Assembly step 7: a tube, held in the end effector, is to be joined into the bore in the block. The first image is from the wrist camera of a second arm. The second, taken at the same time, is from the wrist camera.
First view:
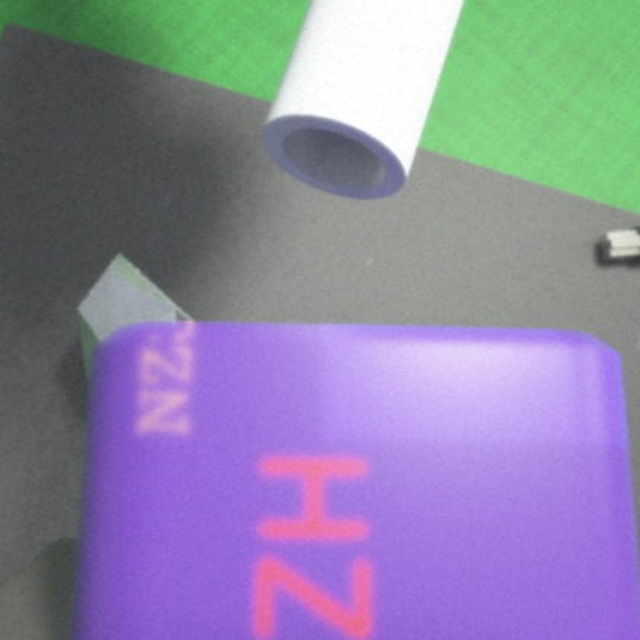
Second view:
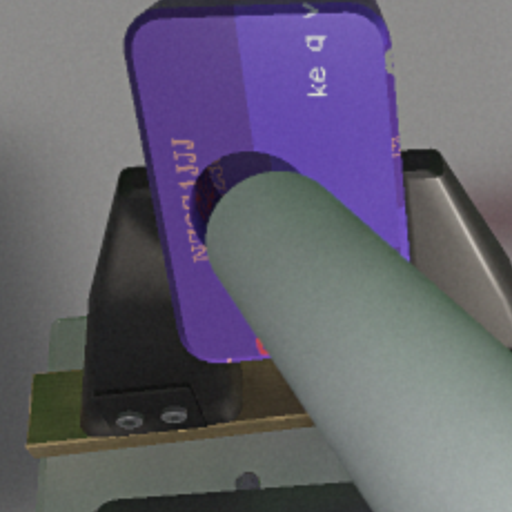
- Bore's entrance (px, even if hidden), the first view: (286, 385)
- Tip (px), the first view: (332, 160)
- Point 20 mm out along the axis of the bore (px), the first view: (289, 181)
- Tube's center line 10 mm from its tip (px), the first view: (360, 78)
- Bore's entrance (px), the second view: (254, 211)
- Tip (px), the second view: (278, 239)
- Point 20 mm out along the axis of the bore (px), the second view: (243, 262)
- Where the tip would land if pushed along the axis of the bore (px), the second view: (285, 179)
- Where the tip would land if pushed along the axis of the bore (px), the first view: (333, 393)

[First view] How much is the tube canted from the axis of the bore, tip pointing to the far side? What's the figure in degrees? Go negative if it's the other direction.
0

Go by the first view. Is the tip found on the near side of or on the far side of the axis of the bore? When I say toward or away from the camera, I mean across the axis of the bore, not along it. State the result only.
Far side

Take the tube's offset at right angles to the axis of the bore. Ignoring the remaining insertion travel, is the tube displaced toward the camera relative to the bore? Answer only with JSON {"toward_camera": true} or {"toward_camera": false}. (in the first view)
{"toward_camera": false}

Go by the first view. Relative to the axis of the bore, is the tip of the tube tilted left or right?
Left

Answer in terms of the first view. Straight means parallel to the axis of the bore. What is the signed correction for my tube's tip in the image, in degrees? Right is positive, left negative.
18°

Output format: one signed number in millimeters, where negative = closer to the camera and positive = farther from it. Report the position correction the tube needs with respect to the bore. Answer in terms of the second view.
5.3
